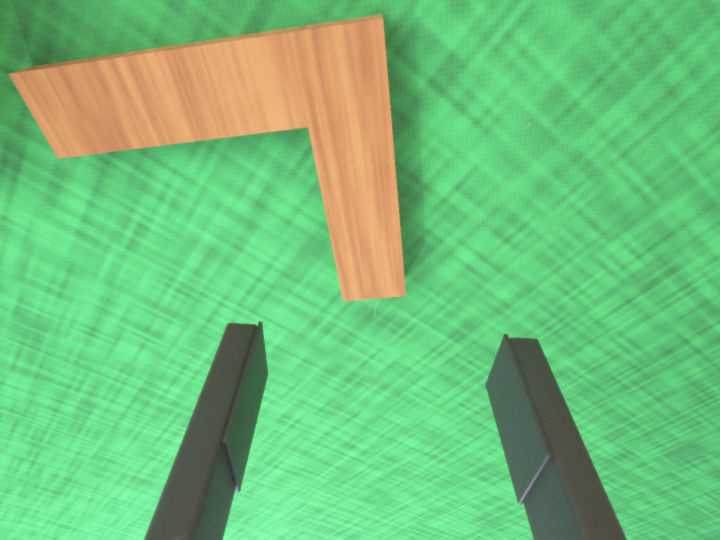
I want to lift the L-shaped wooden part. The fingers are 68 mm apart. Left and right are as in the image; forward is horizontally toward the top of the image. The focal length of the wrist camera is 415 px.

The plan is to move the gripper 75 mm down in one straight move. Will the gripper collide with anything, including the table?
Yes.

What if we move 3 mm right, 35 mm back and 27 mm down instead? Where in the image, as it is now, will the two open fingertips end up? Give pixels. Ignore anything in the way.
(298, 359) and (467, 367)
